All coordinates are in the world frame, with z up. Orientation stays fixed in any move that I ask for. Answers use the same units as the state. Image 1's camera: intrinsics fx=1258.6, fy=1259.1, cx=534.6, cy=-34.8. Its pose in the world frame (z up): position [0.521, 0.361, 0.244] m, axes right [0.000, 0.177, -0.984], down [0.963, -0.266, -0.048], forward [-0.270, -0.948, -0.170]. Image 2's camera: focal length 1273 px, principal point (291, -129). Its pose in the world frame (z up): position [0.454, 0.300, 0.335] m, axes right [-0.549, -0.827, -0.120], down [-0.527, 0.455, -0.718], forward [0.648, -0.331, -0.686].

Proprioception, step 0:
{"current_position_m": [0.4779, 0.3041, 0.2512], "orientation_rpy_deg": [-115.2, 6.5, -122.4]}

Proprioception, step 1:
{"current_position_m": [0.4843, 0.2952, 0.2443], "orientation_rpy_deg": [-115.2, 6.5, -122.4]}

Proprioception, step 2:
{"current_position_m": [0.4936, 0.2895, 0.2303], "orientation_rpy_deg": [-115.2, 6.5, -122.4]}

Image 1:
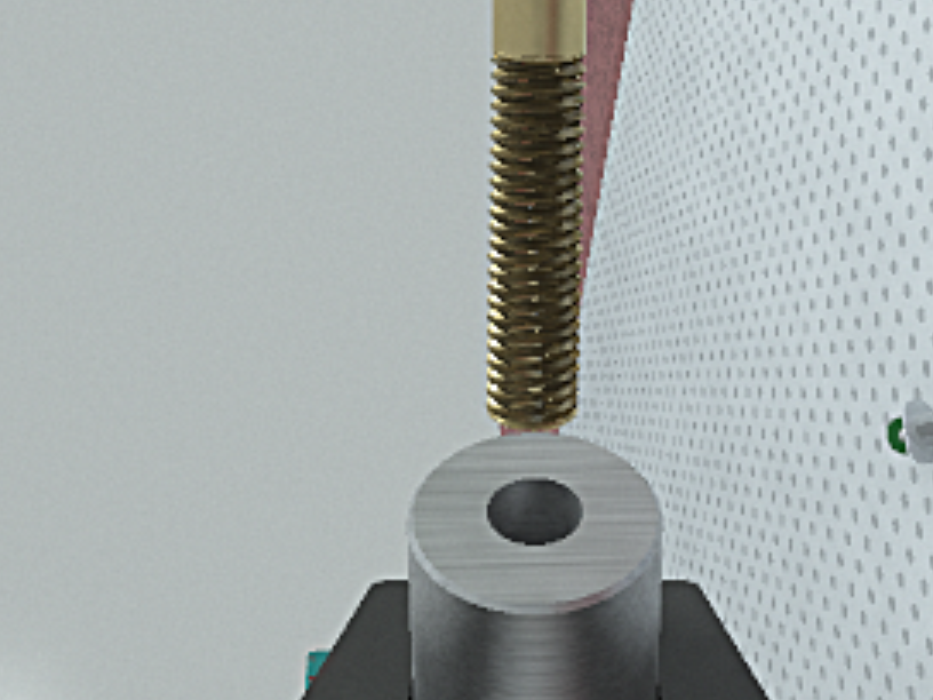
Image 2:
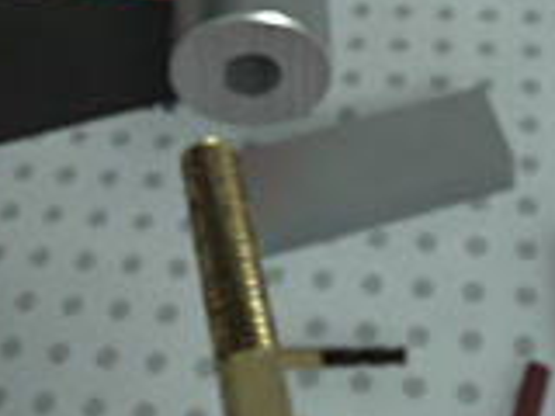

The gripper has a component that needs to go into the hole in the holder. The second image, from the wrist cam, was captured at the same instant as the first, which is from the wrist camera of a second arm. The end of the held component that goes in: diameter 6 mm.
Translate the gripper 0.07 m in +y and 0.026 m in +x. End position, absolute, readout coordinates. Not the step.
[0.5196, 0.3595, 0.2303]

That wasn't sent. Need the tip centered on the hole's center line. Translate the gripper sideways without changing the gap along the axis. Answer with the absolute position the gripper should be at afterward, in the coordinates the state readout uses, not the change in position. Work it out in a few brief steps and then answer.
Now at [0.4936, 0.2895, 0.2303]
Move by [-0.0023, -0.0035, -0.0008]
x: 0.4936 - 0.0023 = 0.4913
y: 0.2895 - 0.0035 = 0.2860
z: 0.2303 - 0.0008 = 0.2295
So: [0.4913, 0.2860, 0.2295]
